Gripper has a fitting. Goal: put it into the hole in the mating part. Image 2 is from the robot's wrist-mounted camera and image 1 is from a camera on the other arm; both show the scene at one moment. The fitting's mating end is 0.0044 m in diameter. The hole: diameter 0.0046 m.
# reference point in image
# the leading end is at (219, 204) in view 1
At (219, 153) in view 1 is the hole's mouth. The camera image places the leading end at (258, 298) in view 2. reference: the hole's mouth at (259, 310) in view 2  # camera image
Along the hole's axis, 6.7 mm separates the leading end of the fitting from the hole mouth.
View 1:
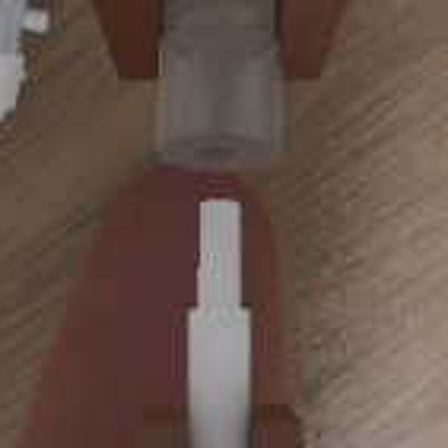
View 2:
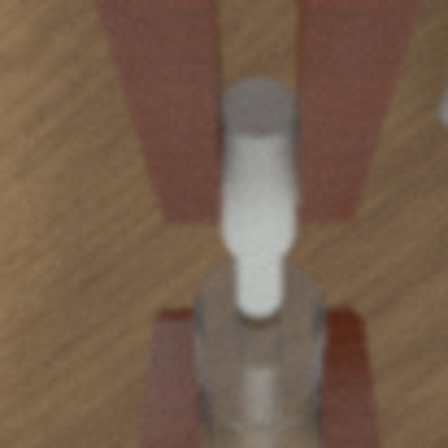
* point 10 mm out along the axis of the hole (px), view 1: (219, 238)
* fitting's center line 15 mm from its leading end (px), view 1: (219, 338)
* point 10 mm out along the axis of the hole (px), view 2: (259, 261)
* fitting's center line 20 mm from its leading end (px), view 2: (258, 188)
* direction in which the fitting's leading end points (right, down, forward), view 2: [0.00, 0.38, 0.93]
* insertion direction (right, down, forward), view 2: [0.00, 0.38, 0.93]
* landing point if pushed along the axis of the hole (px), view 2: (259, 330)
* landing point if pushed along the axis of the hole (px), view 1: (219, 146)
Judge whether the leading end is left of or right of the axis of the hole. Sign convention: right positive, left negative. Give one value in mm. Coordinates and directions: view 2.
0
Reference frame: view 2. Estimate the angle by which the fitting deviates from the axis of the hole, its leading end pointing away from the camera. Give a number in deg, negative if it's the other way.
0.0
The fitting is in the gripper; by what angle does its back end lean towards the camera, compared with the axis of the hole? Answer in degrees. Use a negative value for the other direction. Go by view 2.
0.0
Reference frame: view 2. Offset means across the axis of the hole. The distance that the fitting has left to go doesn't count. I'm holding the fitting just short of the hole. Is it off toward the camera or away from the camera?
It's off toward the camera.
